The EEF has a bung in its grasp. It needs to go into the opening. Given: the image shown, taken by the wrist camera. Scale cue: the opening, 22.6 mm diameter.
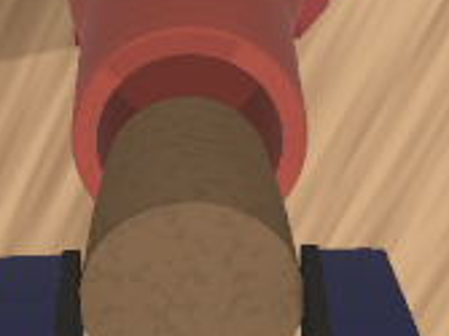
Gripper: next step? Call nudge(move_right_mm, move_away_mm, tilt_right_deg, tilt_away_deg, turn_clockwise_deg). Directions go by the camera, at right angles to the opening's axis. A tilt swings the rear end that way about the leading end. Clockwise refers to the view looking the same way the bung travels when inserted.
nudge(0.3, 0.0, 0, 0, 0)
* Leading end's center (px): x=187, y=172
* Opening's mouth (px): x=189, y=143
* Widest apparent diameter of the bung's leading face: 162 px
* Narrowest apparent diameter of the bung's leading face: 146 px
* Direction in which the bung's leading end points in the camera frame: [-0.02, -0.65, 0.76]
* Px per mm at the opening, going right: 8.3
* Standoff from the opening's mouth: 7.3 mm
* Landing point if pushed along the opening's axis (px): x=187, y=143
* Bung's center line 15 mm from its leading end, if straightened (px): x=189, y=238
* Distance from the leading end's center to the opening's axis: 0.3 mm
